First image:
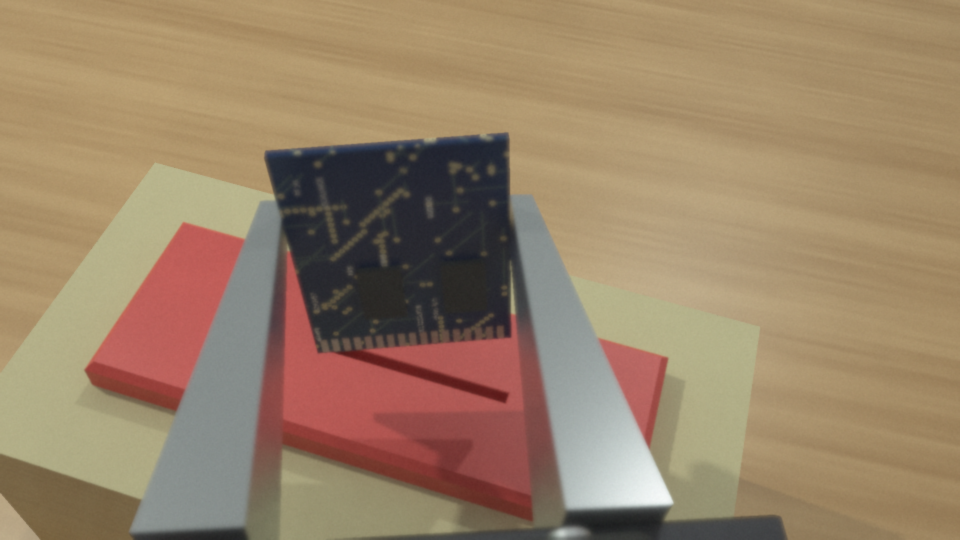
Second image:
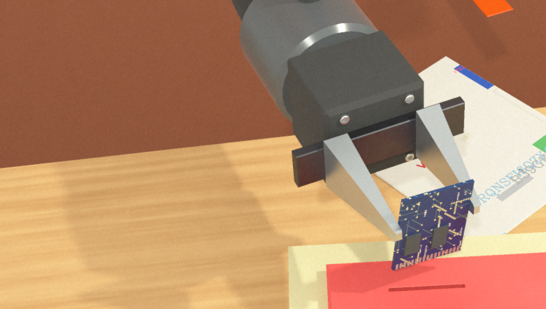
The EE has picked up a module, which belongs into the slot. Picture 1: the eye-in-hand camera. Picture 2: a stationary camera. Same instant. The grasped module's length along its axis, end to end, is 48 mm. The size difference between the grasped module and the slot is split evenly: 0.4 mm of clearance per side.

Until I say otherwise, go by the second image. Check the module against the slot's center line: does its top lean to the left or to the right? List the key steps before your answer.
Lower end at (426, 259)
30 mm back along its center line: (433, 216)
If it were straight, that would be at (426, 215)
The difference has a component of 7.0 px to the right
At about 2.22 px/mm, that's 7.0 / 2.22 = 3.2 mm
Its top leans asin(3.2 / 30) = 6° that way, so its lower end points to the left
So: right
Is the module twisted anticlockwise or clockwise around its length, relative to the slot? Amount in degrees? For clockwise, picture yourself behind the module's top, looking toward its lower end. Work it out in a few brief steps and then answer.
Across its lower end, its midline runs from (391, 269) to (459, 249)
Matched to the slot, that would run from (388, 259) to (463, 260)
So it's rolled about 21° anticlockwise
So: anticlockwise, 21 degrees
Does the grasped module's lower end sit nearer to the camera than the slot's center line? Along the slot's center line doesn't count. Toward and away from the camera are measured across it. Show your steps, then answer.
The second image: lower end at (426, 259), slot at (426, 287)
The first image: lower end at (414, 342), slot at (420, 372)
Let g be the gap along the axis, d the offset away from the second image's camera, and s the offset to the right in the second image
s ≈ -0.4 mm
In the second image it looks 13.1 mm out along the axis: 0.66 g + 0.76 d = 13.1
In the first image it looks 5.5 mm out along the axis: 0.52 g - 0.78 d + 0.36 s = 5.5
Solving: g = 15.9 mm, d = 3.4 mm
So: no
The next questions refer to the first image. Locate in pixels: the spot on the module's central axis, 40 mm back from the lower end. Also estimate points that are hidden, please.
(392, 184)
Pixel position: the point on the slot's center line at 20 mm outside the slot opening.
(420, 315)
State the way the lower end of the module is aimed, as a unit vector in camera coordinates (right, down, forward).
[0.03, 0.66, 0.75]
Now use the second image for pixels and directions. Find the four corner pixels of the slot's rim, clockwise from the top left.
(388, 287), (464, 283), (465, 287), (388, 291)
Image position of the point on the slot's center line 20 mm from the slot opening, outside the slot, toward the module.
(426, 259)
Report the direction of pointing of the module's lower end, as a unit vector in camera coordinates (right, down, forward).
[-0.03, 0.70, 0.71]
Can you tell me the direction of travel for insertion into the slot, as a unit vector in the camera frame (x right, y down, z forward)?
[0.07, 0.73, 0.68]
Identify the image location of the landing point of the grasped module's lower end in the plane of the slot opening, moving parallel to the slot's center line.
(425, 282)
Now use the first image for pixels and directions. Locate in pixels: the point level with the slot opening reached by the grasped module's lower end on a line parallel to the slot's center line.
(414, 386)
